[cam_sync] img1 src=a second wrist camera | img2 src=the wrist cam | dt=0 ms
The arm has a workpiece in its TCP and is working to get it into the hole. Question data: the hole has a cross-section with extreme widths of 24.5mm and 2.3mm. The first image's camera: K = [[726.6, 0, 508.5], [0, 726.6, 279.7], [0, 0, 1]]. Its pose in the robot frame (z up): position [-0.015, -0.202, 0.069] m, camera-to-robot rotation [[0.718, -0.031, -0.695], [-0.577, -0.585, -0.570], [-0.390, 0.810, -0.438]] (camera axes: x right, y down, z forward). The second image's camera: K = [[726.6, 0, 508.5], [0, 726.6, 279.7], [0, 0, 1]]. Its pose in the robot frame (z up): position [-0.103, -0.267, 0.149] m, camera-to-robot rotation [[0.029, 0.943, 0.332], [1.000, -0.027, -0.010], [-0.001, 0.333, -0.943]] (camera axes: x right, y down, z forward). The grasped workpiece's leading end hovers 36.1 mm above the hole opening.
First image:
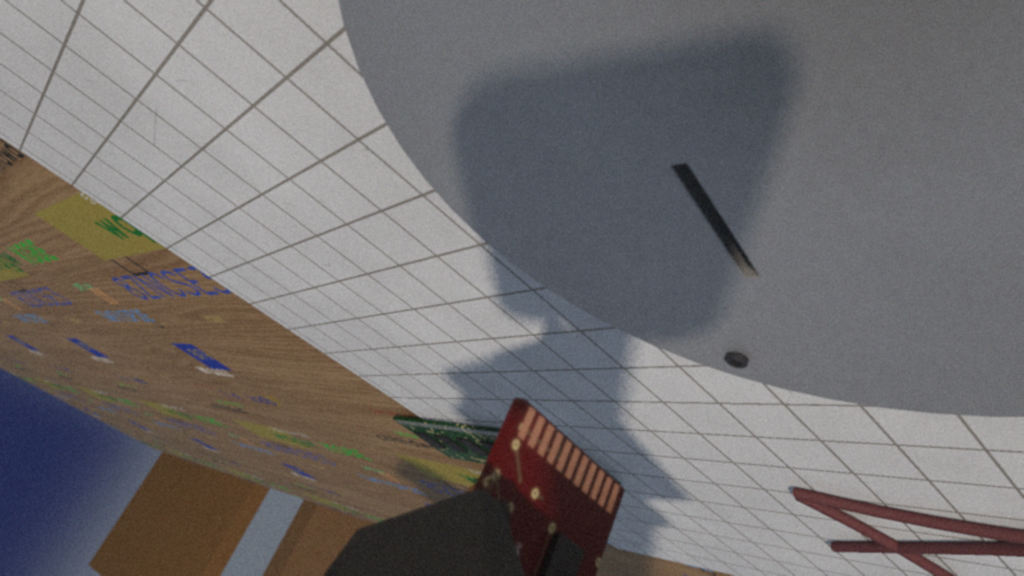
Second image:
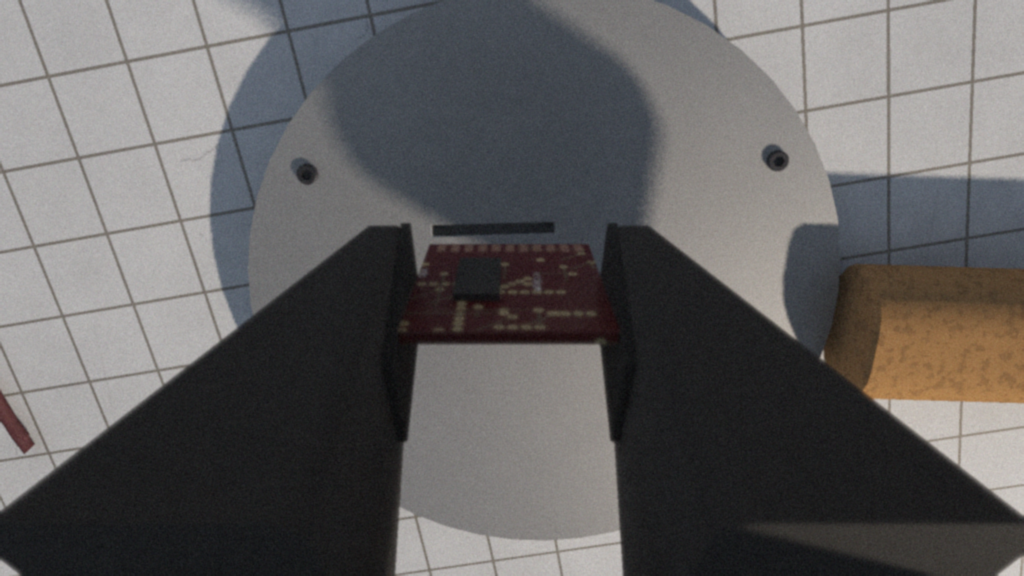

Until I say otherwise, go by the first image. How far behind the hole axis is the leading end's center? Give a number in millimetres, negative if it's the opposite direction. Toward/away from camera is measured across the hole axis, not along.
1.5
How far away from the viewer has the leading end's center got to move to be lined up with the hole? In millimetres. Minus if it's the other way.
-1.5
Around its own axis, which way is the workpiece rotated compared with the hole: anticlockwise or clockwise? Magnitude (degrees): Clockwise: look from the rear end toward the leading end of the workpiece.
clockwise, 2°
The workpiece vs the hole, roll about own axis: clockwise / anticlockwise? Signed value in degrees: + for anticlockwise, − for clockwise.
-2
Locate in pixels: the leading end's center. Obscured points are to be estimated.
[574, 445]
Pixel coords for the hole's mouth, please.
[717, 225]
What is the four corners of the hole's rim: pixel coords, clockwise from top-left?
[670, 166], [686, 163], [759, 277], [744, 277]
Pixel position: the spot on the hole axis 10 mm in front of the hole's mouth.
[697, 284]
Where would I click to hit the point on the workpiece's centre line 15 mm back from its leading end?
[526, 568]
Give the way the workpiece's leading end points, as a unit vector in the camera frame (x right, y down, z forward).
[0.39, -0.81, 0.44]
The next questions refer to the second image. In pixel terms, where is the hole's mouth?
[493, 229]
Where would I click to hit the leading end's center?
[509, 248]
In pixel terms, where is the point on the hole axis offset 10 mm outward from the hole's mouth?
[491, 243]
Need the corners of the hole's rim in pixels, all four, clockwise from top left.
[431, 225], [554, 222], [554, 233], [432, 236]
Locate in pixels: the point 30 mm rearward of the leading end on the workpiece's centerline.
[508, 327]
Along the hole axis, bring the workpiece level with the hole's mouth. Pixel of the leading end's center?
[509, 195]
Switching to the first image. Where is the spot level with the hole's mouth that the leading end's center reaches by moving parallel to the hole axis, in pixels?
[663, 214]
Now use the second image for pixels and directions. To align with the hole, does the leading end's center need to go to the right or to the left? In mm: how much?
left, 3.2 mm
